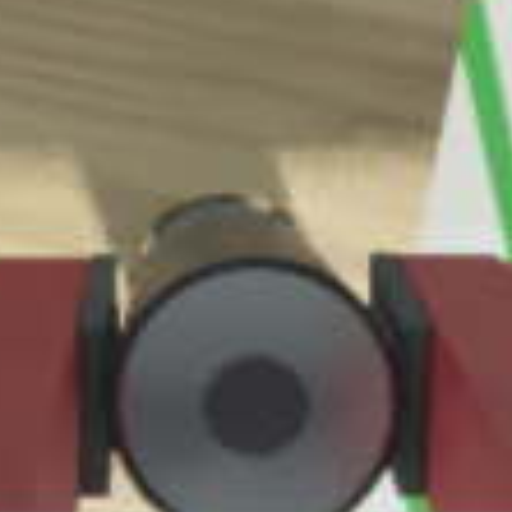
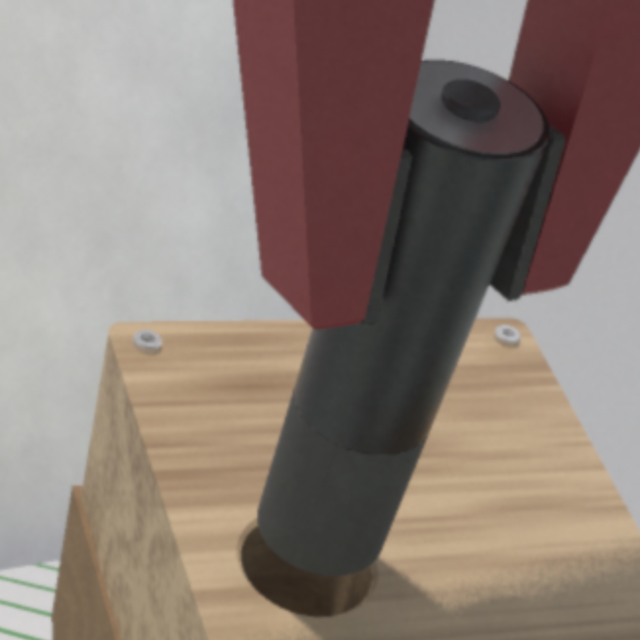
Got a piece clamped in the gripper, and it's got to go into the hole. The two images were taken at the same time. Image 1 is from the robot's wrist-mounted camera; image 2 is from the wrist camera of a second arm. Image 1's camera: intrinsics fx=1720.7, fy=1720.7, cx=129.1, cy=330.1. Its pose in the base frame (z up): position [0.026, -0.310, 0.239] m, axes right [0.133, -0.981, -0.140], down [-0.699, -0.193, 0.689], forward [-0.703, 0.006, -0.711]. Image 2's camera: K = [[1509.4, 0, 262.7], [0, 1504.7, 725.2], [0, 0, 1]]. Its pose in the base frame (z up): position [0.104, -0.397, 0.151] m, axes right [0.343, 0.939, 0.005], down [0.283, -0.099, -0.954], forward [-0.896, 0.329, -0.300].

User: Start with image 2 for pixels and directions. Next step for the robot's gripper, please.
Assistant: It's lined up and straight, so guide it straight in.
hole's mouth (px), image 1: [225, 289]
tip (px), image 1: [227, 294]
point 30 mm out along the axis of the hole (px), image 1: [234, 324]
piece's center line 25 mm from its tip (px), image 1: [235, 325]
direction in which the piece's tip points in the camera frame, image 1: [0.03, -0.12, 0.99]
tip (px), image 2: [320, 528]
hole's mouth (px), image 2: [307, 561]
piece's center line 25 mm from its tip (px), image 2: [368, 392]
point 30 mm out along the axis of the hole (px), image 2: [363, 404]
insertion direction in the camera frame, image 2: [-0.21, 0.59, 0.78]
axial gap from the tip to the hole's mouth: 7 mm
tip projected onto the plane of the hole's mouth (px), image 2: [308, 562]
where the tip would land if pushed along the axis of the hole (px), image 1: [225, 287]
